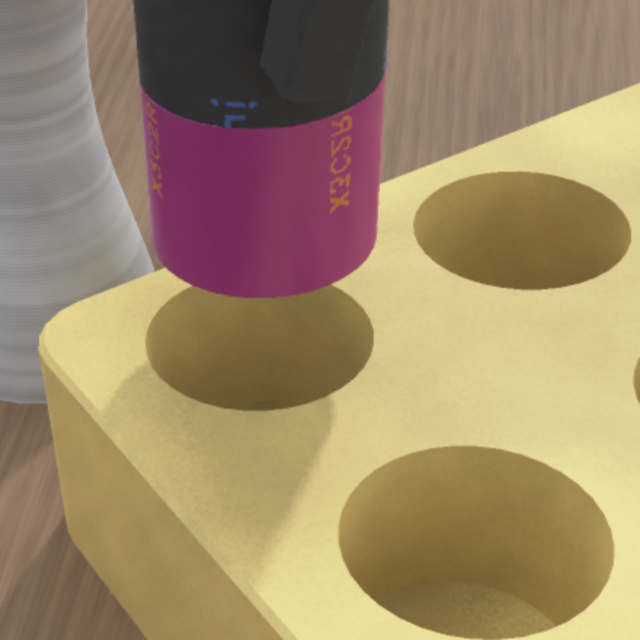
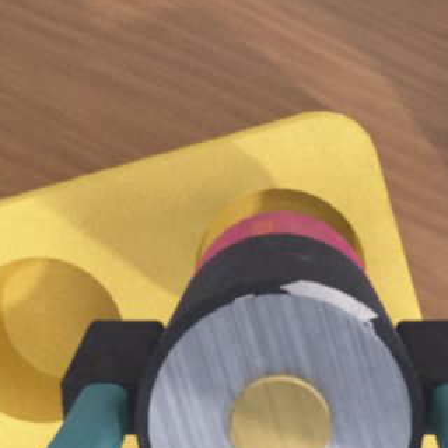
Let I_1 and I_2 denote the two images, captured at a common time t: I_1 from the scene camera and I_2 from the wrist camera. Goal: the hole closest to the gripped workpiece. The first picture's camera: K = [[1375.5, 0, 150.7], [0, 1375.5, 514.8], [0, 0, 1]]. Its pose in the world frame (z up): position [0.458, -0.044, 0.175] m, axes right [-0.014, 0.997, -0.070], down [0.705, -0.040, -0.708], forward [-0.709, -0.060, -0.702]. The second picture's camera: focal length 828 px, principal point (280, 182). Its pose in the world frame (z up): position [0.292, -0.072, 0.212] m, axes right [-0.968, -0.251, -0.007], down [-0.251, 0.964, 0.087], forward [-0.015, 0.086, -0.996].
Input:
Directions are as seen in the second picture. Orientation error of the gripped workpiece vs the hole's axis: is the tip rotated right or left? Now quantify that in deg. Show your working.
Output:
Tip at (279, 299)
50 mm back along its center line: (279, 390)
If it were straight, that would be at (277, 389)
The difference has a component of 2.8 px right
At about 7.93 px/mm, that's 2.8 / 7.93 = 0.4 mm
Its rear end leans asin(0.4 / 50) = 0° that way
So: 0°
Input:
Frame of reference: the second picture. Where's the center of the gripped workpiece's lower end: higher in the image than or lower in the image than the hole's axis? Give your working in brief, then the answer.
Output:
Tip at (279, 299), hole at (280, 273)
Gap along the axis ≈ 18.5 mm
Pushed straight in, it lands at (280, 278)
Its miss has a component of 5.1 px down in the image
Scale that way ≈ 4.73 px/mm
Offset = 5.1 / 4.73 = 1.1 mm
So: Lower
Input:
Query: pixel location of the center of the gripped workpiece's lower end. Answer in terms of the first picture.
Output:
(263, 234)
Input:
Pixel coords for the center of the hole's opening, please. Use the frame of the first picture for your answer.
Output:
(258, 336)
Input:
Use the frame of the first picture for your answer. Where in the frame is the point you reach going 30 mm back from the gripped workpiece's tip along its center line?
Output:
(261, 41)
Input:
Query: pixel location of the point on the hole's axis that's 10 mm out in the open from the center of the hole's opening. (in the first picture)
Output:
(257, 284)
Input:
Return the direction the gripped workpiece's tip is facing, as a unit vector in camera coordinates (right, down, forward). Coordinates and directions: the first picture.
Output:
[0.07, 0.71, 0.70]
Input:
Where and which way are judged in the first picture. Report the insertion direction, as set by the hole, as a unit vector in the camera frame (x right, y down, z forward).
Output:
[0.07, 0.71, 0.70]
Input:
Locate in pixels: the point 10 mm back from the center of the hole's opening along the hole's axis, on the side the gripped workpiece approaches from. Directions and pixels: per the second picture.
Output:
(280, 283)
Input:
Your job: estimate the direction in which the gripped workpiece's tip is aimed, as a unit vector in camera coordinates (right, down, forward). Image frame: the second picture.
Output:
[0.00, -0.09, 1.00]
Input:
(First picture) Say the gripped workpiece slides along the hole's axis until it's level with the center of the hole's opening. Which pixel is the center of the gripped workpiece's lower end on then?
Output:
(265, 335)
